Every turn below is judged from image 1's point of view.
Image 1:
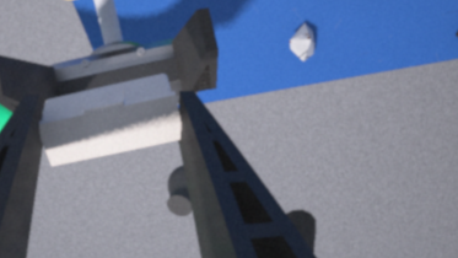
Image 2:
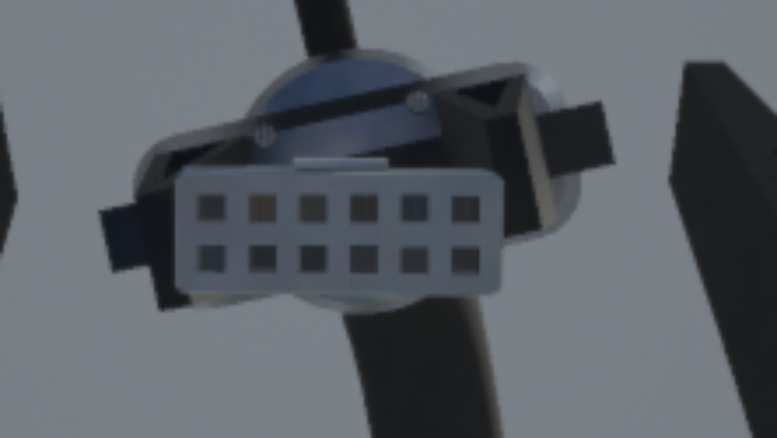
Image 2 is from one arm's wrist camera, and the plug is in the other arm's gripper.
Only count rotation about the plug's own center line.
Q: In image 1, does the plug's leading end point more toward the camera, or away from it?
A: away
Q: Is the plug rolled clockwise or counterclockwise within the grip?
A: counterclockwise
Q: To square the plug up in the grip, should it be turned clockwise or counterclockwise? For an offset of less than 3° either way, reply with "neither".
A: clockwise
